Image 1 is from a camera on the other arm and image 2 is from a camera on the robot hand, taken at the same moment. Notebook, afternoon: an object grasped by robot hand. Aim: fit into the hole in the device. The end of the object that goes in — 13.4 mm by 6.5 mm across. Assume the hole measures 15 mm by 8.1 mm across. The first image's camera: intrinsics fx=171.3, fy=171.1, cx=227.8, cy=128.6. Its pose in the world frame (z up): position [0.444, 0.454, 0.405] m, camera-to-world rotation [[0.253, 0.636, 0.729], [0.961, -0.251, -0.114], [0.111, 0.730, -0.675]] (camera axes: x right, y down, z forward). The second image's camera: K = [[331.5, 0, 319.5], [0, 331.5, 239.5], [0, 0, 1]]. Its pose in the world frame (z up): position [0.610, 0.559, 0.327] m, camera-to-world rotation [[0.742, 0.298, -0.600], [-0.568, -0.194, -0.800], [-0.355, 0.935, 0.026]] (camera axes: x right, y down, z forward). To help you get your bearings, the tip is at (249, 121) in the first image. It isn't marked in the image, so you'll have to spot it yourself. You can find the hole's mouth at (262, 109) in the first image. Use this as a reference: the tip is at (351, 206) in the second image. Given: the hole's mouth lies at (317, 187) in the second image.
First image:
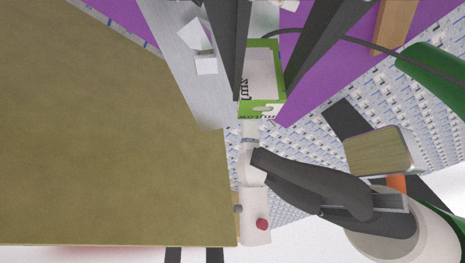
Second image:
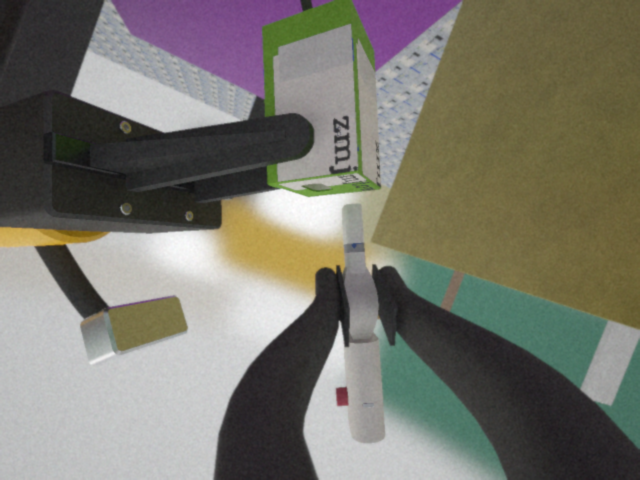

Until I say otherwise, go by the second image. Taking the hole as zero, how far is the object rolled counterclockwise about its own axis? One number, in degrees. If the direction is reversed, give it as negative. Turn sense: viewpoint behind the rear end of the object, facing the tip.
-24

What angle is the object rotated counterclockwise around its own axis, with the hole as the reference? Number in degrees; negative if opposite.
-24

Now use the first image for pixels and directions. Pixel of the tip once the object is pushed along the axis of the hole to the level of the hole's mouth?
(248, 114)

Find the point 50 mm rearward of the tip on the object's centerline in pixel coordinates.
(253, 191)

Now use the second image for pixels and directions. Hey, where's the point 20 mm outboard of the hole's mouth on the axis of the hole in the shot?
(320, 243)

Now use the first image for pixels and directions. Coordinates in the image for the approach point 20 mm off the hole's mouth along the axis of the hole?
(265, 135)

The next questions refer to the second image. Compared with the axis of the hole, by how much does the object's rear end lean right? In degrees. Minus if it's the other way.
1

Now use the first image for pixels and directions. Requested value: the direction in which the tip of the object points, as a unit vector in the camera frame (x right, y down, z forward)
[-0.01, -0.95, 0.32]

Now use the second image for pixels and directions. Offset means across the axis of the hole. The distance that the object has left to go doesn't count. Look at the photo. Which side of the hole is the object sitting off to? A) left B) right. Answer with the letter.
B

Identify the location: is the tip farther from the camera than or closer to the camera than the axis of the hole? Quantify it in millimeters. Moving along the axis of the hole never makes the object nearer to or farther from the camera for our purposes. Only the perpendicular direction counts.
farther, 5.7 mm

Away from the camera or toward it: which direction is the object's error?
Away from the camera.

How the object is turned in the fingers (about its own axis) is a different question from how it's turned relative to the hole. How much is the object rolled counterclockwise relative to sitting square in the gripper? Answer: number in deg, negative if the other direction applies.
0

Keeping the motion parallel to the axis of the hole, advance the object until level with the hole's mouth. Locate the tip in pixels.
(350, 189)

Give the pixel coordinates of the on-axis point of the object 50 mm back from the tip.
(360, 342)

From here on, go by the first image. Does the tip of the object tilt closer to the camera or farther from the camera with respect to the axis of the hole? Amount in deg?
closer, 1 deg
